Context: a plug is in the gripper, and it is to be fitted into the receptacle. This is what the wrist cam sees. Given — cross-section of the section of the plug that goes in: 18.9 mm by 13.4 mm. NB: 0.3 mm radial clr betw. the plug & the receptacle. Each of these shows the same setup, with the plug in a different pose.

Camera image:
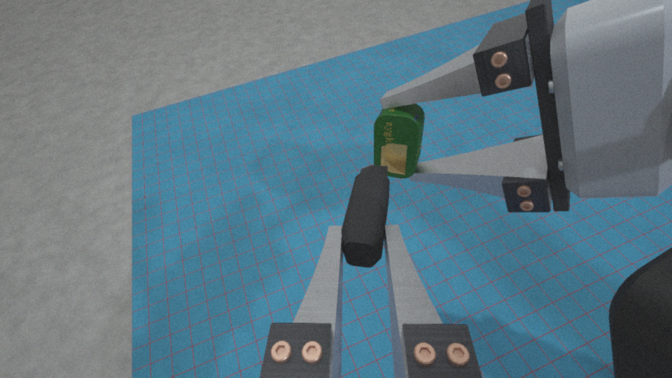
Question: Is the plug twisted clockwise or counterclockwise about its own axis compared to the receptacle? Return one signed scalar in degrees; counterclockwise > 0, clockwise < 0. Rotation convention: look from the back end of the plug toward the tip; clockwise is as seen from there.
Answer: 0.0
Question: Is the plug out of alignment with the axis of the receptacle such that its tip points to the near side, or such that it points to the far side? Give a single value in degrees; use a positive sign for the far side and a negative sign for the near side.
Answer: 3.4
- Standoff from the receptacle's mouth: 21 mm

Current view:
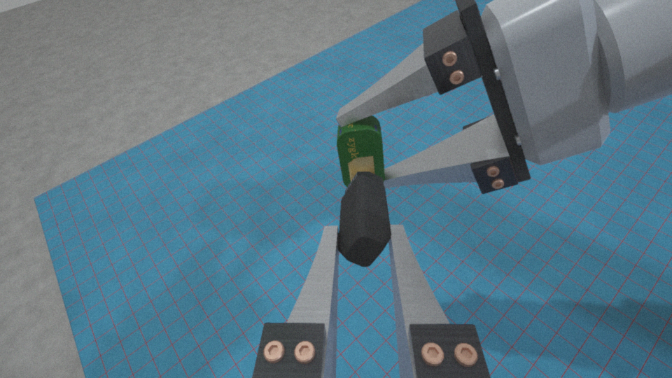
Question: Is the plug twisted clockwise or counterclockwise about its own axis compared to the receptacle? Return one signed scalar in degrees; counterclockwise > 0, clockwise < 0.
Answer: -35.8
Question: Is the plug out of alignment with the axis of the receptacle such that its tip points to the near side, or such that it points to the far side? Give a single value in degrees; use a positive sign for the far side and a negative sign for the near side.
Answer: 6.5
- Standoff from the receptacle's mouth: 13 mm

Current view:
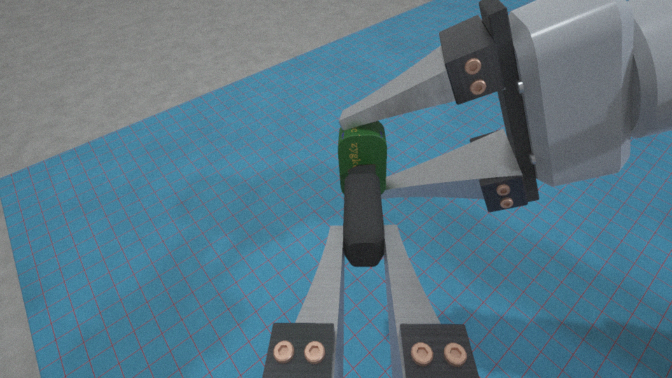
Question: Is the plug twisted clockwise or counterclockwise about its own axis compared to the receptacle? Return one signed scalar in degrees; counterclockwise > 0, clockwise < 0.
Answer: 0.0
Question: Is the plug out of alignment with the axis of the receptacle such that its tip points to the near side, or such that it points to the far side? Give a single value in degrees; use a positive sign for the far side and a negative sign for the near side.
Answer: 0.0
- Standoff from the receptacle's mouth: 0 mm

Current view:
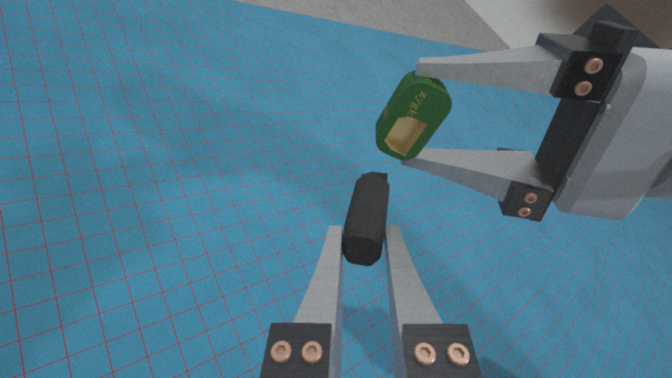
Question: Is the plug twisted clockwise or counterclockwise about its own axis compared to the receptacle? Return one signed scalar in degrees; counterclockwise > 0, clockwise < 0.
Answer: 22.3
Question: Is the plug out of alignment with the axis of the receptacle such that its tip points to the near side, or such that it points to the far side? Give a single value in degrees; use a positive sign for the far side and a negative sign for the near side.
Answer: 5.8
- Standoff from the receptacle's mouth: 7 mm

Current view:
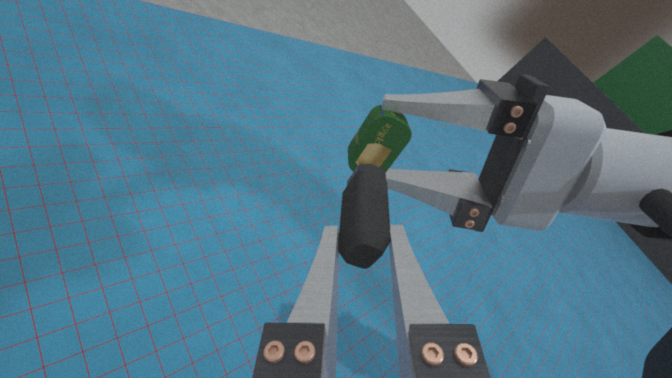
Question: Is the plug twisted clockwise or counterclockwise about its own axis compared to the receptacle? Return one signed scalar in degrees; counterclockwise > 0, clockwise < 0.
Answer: 2.6
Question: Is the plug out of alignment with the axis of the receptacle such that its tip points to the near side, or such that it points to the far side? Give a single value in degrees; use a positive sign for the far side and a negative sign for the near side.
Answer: -6.5
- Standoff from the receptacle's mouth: 22 mm

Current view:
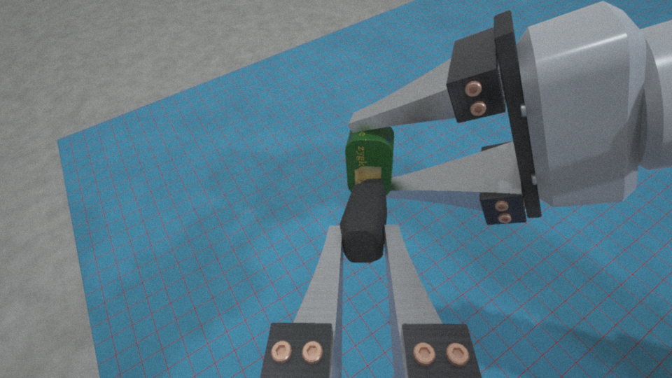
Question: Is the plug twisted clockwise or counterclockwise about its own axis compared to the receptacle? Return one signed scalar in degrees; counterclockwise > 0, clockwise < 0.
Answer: 6.6
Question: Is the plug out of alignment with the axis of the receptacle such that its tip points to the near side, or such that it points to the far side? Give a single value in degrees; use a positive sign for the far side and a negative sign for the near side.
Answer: 19.7
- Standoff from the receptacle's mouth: 7 mm

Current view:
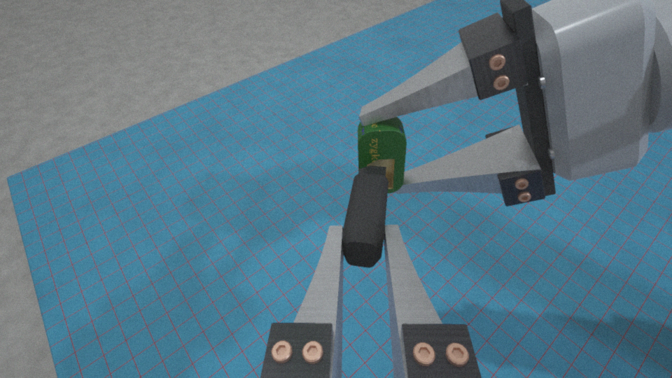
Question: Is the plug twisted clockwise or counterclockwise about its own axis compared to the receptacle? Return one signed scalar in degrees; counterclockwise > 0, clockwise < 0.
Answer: -3.4
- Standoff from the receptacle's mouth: 5 mm
